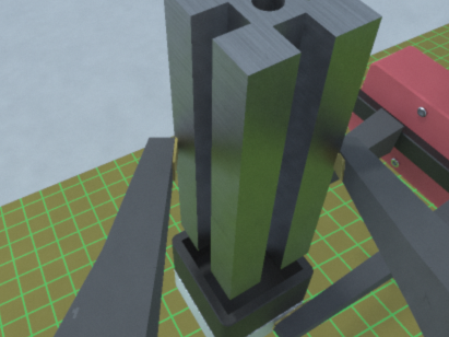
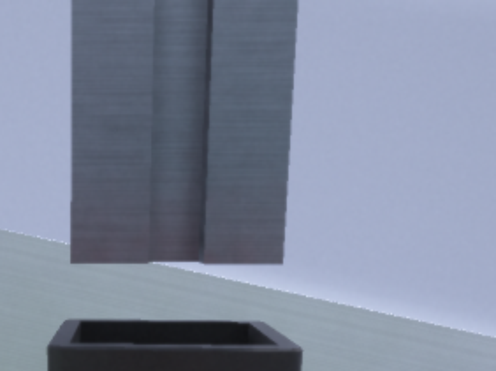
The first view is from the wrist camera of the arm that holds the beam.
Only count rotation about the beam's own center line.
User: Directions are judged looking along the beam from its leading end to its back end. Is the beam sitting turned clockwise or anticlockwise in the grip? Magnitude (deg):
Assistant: clockwise, 31 degrees

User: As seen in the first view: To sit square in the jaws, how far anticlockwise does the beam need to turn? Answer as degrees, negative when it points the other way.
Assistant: -31
